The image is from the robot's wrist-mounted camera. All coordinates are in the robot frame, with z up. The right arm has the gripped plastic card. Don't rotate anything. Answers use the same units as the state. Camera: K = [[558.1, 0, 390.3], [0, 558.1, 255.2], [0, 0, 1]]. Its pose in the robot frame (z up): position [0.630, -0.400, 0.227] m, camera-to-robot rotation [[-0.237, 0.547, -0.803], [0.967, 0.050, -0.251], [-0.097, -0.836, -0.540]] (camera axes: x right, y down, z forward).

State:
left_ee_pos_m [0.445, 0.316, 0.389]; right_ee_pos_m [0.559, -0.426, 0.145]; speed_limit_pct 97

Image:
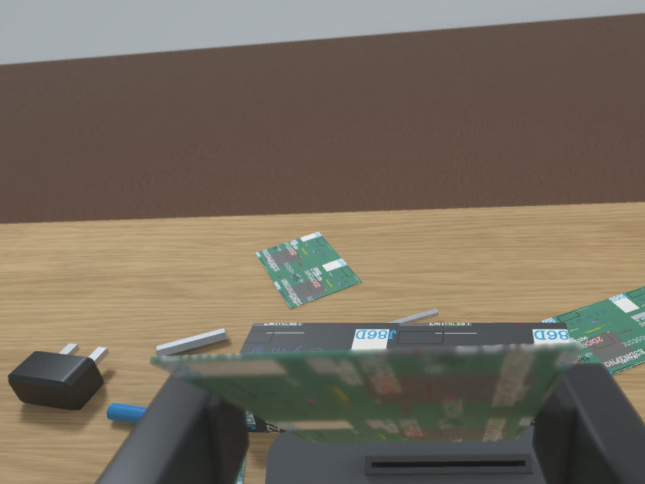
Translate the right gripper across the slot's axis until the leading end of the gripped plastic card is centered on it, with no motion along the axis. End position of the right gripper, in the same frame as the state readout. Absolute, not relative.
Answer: [0.559, -0.418, 0.144]
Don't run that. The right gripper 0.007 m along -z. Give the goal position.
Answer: [0.559, -0.426, 0.138]
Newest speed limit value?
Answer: 97%
